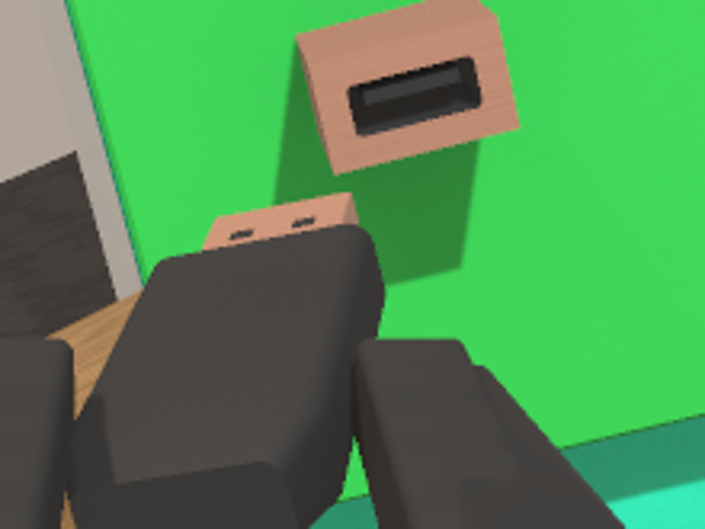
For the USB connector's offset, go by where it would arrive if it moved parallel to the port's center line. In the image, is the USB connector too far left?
Yes
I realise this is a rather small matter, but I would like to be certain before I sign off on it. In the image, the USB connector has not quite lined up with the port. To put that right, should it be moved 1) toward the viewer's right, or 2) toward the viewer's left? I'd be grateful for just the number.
1
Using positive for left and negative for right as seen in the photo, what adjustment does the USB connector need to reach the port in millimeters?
-13.9 mm
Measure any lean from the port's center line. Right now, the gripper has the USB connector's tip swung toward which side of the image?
Right
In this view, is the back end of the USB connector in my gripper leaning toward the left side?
Yes
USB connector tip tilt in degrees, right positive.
11
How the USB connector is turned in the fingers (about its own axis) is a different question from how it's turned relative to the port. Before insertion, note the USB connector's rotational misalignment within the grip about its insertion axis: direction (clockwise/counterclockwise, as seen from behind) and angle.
Counterclockwise, 16°
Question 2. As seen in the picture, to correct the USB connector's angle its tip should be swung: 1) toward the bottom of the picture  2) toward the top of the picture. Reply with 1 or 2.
1
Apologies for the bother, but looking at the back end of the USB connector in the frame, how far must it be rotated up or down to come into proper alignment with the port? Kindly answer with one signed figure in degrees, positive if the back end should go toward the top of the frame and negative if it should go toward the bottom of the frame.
+8°
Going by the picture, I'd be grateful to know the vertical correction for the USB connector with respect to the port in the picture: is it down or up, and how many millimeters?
Up, 6.1 mm
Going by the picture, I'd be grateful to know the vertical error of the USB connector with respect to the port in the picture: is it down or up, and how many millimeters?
Down, 6.1 mm
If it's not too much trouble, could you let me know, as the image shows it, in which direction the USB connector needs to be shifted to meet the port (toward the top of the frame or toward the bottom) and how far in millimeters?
Toward the top of the frame, 6.1 mm
